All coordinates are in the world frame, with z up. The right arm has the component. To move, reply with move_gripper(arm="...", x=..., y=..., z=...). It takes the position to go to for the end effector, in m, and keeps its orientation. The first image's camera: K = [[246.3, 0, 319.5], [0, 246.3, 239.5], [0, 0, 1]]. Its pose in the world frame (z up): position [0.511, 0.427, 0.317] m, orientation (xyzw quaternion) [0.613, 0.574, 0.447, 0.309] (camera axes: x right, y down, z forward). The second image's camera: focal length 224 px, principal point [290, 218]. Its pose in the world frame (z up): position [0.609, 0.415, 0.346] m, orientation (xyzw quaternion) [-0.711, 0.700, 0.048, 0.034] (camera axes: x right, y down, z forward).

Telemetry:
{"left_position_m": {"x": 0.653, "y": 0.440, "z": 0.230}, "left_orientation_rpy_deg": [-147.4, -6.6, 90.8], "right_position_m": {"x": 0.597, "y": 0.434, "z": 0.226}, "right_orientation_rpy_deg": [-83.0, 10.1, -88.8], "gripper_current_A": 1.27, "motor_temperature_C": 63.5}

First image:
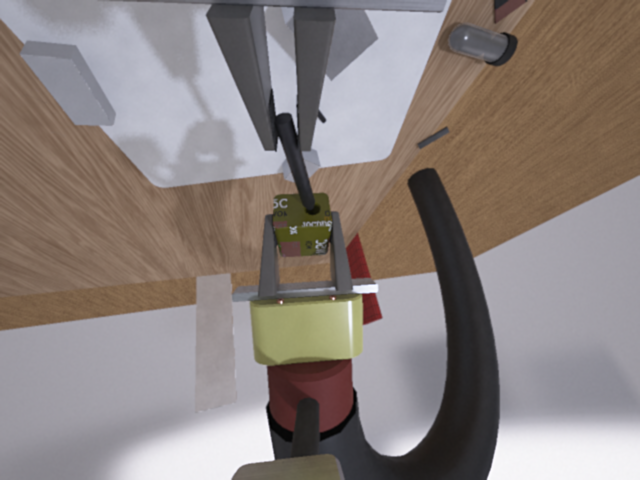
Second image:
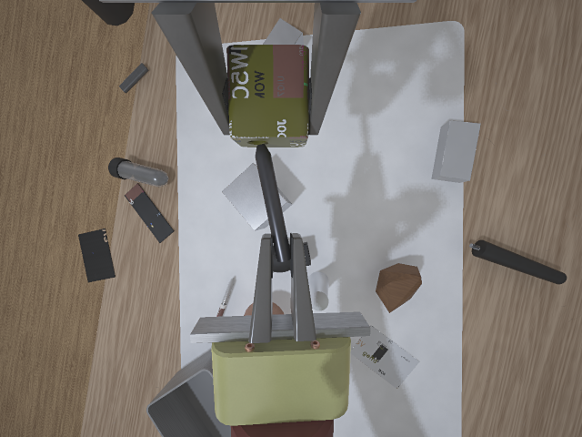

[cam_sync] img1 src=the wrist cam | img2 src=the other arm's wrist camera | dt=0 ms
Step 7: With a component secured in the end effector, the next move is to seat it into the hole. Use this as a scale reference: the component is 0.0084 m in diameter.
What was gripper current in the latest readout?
1.27 A
